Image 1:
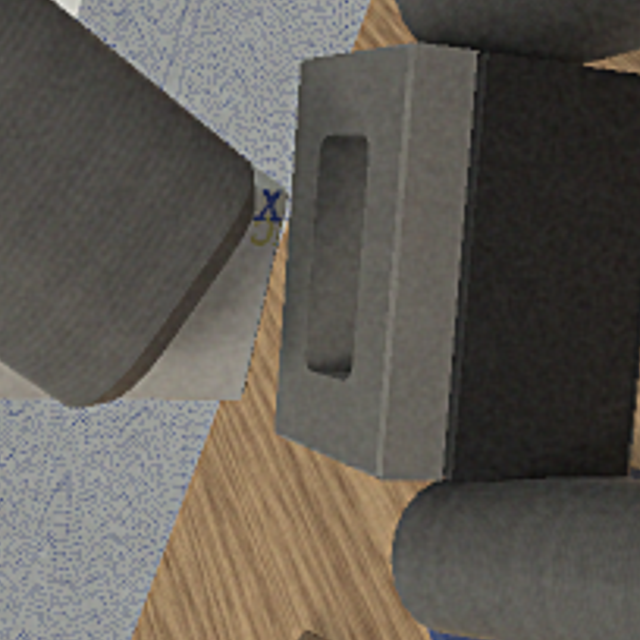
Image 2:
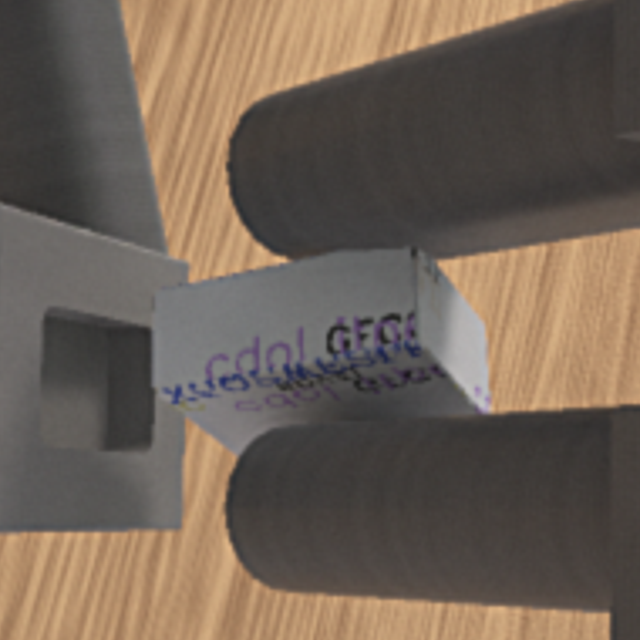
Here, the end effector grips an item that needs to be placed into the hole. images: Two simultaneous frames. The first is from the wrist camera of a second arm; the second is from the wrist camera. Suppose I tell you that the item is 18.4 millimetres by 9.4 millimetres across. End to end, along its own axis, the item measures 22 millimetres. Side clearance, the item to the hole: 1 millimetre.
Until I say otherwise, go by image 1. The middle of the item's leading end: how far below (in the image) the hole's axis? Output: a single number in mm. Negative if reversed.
+2
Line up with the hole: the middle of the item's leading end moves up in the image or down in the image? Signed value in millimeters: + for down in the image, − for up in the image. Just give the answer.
-2
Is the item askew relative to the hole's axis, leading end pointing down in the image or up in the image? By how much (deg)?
1° up
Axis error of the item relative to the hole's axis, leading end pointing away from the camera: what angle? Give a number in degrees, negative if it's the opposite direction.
+11
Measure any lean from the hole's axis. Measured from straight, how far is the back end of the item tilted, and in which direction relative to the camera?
11°, toward the camera
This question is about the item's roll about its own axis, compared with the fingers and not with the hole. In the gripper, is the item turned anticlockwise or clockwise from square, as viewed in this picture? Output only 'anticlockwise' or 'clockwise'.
clockwise
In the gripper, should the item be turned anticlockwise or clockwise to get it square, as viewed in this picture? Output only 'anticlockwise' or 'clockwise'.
anticlockwise
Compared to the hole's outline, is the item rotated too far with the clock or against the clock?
with
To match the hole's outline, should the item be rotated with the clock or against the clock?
against
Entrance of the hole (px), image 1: (335, 256)
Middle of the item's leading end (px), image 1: (241, 278)
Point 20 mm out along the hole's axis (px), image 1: (101, 238)
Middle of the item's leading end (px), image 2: (202, 381)
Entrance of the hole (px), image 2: (101, 383)
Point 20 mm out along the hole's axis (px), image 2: (321, 385)
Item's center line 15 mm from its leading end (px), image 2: (368, 349)
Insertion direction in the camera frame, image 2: [-0.94, -0.03, 0.33]
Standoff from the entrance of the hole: 8 mm
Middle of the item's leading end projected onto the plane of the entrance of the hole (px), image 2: (114, 380)
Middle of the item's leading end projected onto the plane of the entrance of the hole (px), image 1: (335, 284)
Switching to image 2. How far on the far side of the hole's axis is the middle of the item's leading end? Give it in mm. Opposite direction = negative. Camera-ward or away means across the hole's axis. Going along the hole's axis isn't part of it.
+2
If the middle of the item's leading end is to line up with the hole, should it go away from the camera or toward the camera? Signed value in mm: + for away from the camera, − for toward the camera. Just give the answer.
-2
